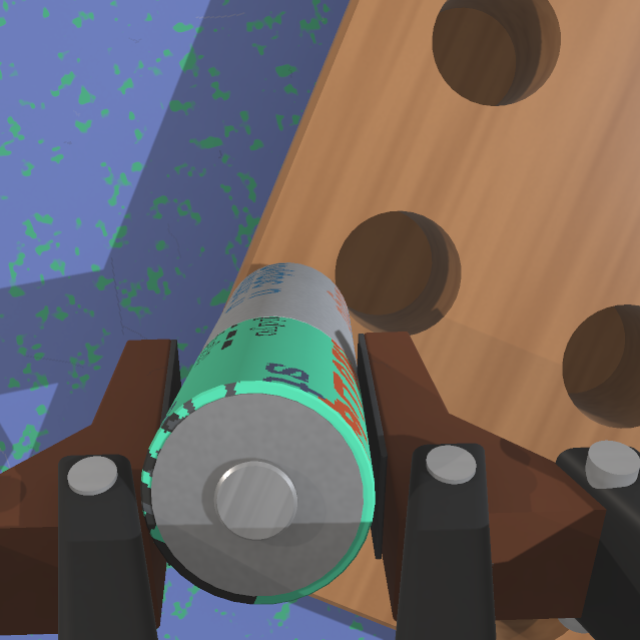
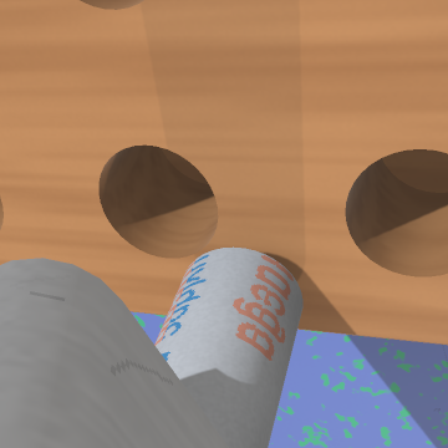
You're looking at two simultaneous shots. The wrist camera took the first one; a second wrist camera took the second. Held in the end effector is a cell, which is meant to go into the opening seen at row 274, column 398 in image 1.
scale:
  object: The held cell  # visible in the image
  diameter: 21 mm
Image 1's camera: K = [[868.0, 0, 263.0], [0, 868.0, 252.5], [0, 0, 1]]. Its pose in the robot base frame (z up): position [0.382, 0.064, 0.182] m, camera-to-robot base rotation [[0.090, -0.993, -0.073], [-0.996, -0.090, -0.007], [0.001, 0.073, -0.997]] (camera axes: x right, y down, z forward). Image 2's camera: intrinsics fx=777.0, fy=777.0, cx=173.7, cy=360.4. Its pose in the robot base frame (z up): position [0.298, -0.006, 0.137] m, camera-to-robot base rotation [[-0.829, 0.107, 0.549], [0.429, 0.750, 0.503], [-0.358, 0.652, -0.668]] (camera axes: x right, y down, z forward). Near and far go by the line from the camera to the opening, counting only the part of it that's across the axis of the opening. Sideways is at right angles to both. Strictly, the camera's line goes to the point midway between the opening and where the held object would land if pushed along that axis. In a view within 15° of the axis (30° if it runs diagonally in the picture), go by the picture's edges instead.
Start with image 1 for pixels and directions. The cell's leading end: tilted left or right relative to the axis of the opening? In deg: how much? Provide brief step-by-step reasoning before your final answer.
Leading end at (287, 323)
50 mm back along its center line: (269, 422)
If it were straight, that would be at (299, 393)
The difference has a component of 30.0 px left
At about 9.0 px/mm, that's 30.0 / 9.0 = 3.3 mm
Its back end leans asin(3.3 / 50) = 4° that way, so its leading end points right
Final answer: 4° right
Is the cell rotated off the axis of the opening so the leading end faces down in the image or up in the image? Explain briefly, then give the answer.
Leading end at (287, 323)
50 mm back along its center line: (269, 422)
If it were straight, that would be at (299, 393)
The difference has a component of 29.1 px down in the image
At about 8.86 px/mm, that's 29.1 / 8.86 = 3.3 mm
Its back end leans asin(3.3 / 50) = 4° that way, so its leading end points up in the image
Final answer: up
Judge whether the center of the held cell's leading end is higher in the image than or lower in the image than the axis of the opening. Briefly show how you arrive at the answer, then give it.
Leading end at (287, 323), opening at (398, 274)
Gap along the axis ≈ 4.0 mm
Pushed straight in, it lands at (286, 320)
Its miss has a component of 46.0 px down in the image
Scale that way ≈ 5.76 px/mm
Offset = 46.0 / 5.76 = 8.0 mm
Final answer: lower
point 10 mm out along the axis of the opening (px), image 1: (407, 280)
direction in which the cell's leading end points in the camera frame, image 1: [0.07, -0.14, 0.99]
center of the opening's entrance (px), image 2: (157, 204)
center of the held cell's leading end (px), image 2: (242, 296)
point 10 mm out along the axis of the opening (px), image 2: (133, 236)
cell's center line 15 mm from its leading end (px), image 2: (221, 356)
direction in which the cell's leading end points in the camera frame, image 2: [0.27, -0.69, 0.67]
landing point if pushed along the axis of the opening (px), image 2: (248, 282)
